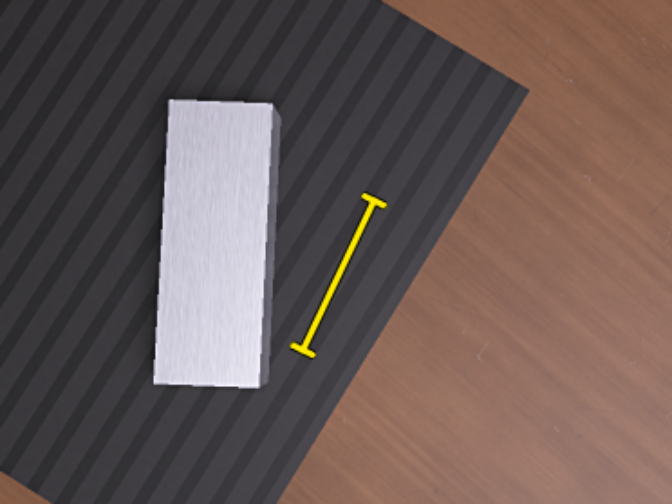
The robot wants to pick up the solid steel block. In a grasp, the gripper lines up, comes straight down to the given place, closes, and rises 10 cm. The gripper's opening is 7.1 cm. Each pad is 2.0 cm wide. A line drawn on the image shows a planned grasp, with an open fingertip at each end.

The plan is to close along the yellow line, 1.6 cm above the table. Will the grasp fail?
Yes
